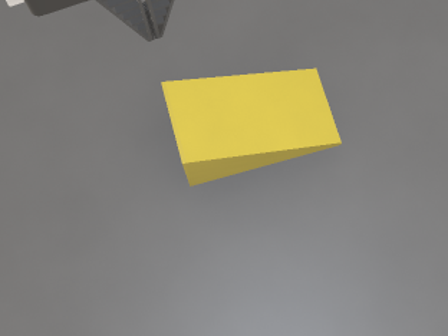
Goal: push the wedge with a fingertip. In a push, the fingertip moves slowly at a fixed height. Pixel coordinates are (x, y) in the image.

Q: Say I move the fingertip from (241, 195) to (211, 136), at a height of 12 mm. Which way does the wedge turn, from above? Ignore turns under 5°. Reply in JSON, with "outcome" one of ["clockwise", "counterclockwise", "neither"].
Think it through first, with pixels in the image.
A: In the image, it goes mostly up.
The center of mass is at (232, 124).
The push's line passes left of the center of mass.
Pushing up, left of the center of mass, turns it clockwise.
Answer: {"outcome": "clockwise"}
